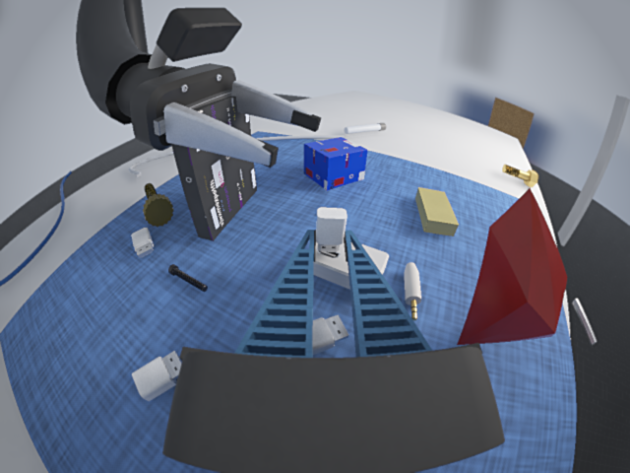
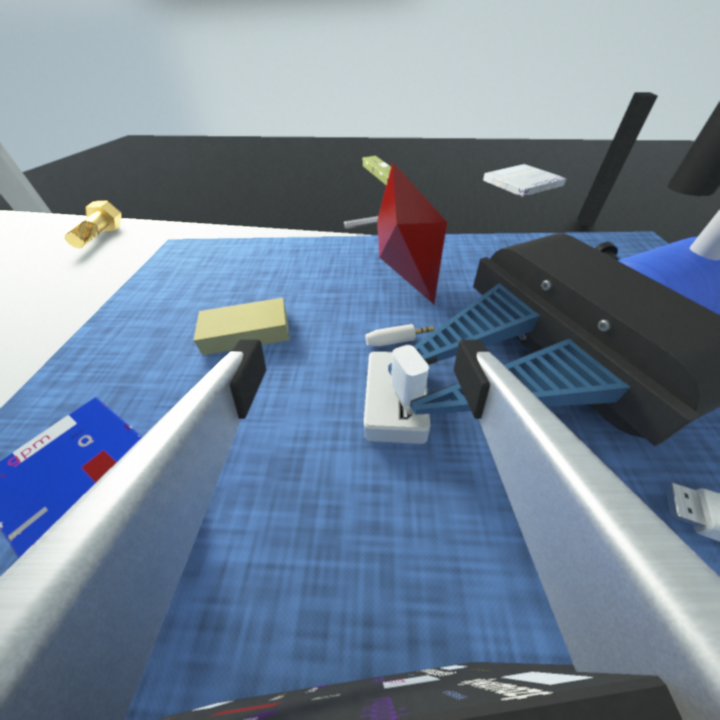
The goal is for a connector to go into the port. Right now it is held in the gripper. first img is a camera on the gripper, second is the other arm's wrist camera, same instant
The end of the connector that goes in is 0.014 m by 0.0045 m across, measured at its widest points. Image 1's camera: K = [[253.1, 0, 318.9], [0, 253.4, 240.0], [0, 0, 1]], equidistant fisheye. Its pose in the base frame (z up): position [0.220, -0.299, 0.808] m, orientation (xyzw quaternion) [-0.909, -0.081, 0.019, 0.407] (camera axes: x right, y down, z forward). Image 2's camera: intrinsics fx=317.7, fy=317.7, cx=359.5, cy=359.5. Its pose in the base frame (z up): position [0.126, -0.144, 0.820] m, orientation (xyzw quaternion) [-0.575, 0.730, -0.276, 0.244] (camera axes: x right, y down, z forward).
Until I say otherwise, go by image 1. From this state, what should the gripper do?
Twist the connector 27 degrees clockwise, as seen from its top. Then slide it straight in.

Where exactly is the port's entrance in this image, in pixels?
(327, 252)

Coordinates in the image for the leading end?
(328, 249)

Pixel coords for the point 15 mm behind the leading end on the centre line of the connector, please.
(330, 232)

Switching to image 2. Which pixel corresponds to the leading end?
(405, 403)

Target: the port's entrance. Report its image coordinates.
(405, 406)

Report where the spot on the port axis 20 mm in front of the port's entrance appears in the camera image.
(408, 380)

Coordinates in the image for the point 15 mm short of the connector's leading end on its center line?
(407, 382)

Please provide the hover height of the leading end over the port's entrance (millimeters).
3

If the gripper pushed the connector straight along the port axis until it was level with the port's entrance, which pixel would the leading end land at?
(405, 406)

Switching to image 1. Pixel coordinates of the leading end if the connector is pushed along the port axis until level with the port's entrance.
(327, 252)

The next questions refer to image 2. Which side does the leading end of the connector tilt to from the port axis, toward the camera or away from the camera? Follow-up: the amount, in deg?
2 degrees toward
